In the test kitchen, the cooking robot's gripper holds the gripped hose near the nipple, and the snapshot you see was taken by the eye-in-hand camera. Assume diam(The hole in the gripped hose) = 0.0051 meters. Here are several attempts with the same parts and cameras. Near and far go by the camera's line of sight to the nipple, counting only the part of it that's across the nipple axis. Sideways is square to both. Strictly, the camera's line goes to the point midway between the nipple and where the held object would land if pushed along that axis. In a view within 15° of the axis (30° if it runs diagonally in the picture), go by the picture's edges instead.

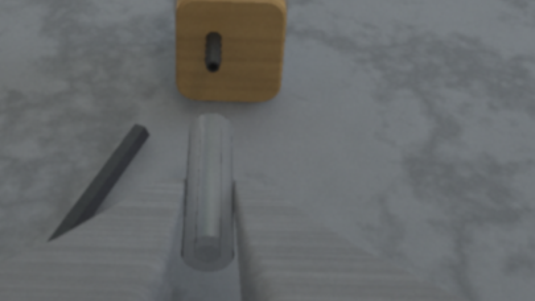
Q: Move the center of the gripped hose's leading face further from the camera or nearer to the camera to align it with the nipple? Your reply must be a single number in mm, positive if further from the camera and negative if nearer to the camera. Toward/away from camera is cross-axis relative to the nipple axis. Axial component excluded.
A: 0.0
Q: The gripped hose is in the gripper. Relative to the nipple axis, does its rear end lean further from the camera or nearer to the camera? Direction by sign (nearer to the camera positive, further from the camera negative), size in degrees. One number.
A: 0
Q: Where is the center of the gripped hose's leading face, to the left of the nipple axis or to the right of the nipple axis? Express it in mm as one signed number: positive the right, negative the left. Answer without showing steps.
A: 0.0
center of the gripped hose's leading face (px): (211, 129)
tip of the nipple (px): (212, 67)
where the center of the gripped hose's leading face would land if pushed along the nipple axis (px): (212, 67)
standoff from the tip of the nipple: 24.6 mm

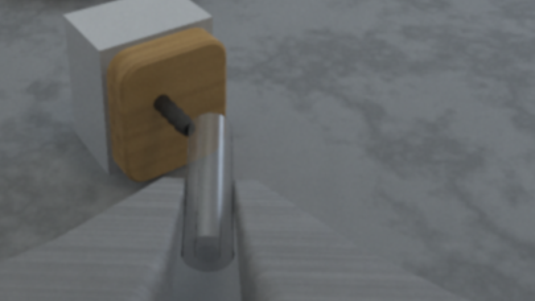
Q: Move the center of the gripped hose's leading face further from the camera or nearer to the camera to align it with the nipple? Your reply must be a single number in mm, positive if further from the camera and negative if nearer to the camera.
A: -2.3
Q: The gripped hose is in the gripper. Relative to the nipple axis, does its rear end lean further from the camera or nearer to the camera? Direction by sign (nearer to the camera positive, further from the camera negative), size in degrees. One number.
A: 17
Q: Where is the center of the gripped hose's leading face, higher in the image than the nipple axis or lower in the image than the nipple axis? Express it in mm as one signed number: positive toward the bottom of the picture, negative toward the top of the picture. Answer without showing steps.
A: -3.7
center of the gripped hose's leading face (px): (211, 129)
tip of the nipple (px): (189, 129)
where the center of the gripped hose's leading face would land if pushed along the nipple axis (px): (204, 123)
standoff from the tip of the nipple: 2.9 mm

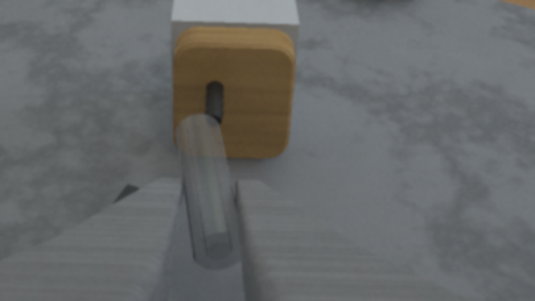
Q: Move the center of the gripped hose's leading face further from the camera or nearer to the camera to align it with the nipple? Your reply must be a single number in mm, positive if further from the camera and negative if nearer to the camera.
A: -1.3
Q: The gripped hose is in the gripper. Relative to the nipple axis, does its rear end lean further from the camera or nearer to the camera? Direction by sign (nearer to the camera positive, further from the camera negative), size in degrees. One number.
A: -1
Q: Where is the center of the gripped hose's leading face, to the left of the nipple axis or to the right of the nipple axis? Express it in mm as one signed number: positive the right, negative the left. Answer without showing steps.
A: -3.8
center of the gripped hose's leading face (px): (197, 130)
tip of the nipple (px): (214, 121)
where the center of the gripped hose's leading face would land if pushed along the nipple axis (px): (198, 125)
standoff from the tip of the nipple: 2.1 mm

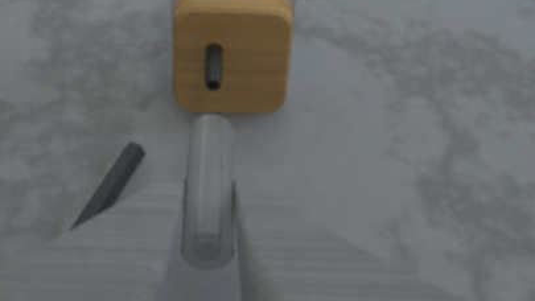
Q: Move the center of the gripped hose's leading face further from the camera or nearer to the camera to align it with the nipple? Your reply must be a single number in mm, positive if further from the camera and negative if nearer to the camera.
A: -4.7
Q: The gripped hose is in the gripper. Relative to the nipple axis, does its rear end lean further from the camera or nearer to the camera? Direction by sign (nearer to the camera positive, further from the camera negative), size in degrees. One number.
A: 6
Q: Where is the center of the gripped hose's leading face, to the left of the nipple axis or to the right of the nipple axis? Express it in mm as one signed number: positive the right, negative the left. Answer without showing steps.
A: -0.2
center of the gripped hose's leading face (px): (211, 130)
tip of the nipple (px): (213, 85)
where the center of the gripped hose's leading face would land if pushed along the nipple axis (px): (212, 99)
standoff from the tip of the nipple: 10.7 mm

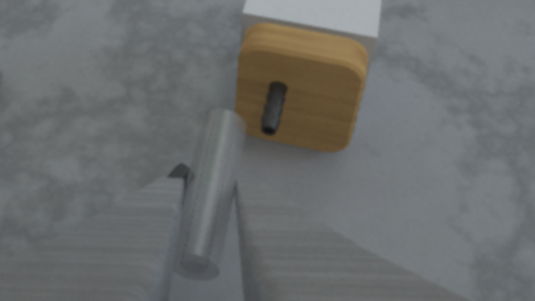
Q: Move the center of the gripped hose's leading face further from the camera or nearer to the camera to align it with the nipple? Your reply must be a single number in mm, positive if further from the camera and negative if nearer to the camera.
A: 0.9
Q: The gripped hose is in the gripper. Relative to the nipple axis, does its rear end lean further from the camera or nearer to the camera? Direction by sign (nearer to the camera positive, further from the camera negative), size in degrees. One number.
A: 1
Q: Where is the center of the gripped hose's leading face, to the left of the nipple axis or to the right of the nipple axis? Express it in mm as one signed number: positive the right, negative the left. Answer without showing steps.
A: -10.5
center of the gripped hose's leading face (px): (224, 122)
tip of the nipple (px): (268, 130)
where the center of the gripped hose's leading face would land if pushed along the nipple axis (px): (225, 116)
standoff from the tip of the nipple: 1.8 mm

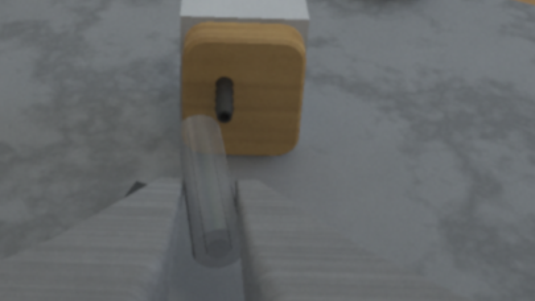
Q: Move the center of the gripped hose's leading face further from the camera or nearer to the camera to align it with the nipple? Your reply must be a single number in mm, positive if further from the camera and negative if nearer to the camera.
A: -3.9
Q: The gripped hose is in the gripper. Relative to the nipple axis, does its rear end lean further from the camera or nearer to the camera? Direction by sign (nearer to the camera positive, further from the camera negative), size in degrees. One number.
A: 0
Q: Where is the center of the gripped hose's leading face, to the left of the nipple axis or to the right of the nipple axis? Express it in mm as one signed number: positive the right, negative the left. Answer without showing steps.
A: -6.2
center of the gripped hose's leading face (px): (198, 131)
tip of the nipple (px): (224, 117)
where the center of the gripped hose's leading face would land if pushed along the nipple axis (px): (198, 129)
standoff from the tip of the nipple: 0.9 mm

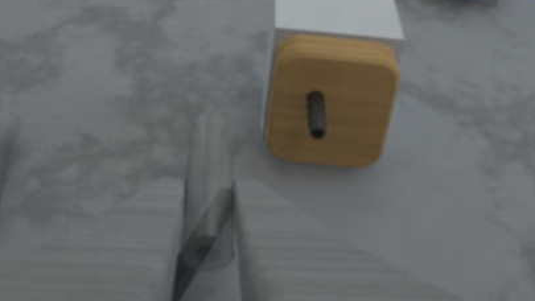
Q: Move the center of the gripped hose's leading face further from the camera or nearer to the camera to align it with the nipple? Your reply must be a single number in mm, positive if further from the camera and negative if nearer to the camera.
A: 2.7
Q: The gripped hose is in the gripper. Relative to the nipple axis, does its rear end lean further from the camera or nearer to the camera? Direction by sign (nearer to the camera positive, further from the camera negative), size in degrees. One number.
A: 0
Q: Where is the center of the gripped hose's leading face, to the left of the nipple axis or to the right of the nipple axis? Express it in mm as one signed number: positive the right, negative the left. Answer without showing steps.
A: -25.4
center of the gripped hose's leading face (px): (211, 129)
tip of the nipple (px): (317, 133)
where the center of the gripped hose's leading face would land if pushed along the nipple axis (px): (212, 120)
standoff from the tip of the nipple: 3.0 mm

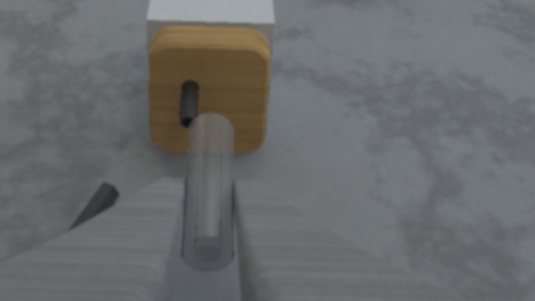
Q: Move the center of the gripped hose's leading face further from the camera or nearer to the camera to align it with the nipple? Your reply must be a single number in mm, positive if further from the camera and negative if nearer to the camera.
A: 0.6
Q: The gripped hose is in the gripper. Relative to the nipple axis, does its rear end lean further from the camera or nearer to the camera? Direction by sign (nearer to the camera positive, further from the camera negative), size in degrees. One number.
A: 0
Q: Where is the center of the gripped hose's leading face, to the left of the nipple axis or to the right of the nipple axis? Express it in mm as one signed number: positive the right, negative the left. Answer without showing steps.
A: 5.6
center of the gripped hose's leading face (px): (211, 129)
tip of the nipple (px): (187, 122)
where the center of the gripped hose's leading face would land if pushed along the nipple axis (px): (211, 121)
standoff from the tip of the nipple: 2.7 mm
